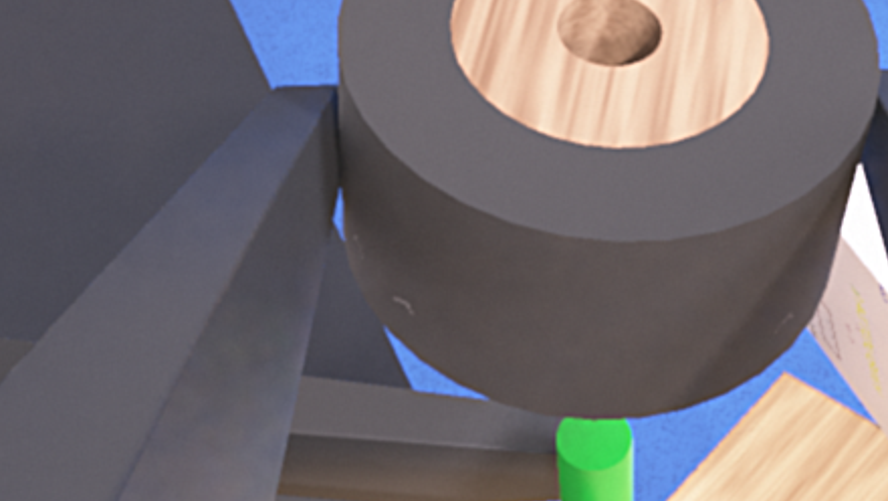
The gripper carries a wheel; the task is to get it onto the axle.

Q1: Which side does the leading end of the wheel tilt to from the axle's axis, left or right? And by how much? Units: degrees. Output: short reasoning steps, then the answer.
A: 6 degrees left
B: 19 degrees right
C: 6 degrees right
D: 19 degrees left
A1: Leading end at [588, 216]
20 mm back along its center line: [608, 43]
If it were straight, that would be at [581, 43]
The difference has a component of 26.2 px right
At about 13.35 px/mm, that's 26.2 / 13.35 = 2.0 mm
Its back end leans asin(2.0 / 20) = 6° that way, so its leading end points left
Answer: A
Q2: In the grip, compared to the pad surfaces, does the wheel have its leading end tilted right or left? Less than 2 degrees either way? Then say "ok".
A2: left
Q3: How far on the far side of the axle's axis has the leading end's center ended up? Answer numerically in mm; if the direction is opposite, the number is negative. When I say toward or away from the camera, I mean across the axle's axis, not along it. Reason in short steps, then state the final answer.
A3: Leading end at [588, 216], axle at [594, 437]
Gap along the axis ≈ 30.2 mm
Pushed straight on, it lands at [595, 425]
Its miss has a component of 12.1 px to the far side
Scale that way ≈ 9.2 px/mm
Offset = 12.1 / 9.2 = 1.3 mm
Answer: 1.3
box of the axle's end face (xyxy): [556, 405, 632, 470]
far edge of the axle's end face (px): [593, 405]
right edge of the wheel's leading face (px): [829, 223]
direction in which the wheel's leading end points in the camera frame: [-0.06, 0.74, 0.67]
